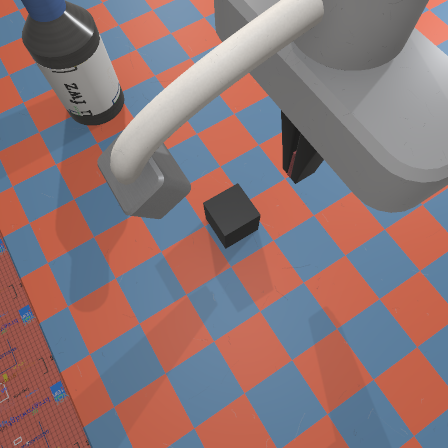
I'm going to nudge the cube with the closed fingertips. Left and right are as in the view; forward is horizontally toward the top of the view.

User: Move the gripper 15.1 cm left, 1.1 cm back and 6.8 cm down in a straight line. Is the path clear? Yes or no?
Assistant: No
